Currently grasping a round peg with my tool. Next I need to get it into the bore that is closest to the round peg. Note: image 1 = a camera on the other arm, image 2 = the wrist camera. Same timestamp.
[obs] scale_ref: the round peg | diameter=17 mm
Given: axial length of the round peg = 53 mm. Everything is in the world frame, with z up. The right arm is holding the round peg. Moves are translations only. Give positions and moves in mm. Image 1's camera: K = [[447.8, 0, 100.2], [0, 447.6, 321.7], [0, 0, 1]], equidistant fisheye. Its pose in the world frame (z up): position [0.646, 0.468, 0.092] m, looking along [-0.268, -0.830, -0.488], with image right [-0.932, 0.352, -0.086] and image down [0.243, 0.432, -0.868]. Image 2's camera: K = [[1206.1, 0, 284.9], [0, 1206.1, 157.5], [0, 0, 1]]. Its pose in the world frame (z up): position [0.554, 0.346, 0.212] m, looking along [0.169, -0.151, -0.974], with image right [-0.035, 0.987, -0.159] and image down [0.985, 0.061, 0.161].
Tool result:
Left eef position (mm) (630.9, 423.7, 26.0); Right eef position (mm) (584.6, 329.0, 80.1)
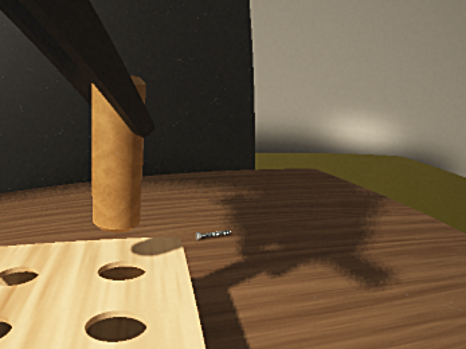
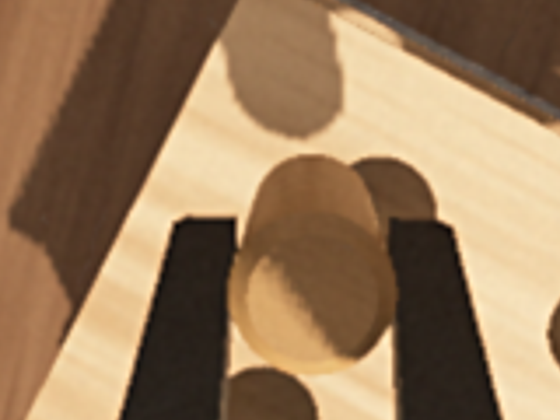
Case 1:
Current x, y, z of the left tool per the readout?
(630.9, 423.7, 26.0)
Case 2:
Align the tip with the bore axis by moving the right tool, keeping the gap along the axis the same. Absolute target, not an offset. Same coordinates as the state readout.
(587.0, 337.8, 80.1)
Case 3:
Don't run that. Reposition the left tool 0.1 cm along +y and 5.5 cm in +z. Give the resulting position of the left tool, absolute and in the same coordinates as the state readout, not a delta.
(630.9, 424.7, 81.0)
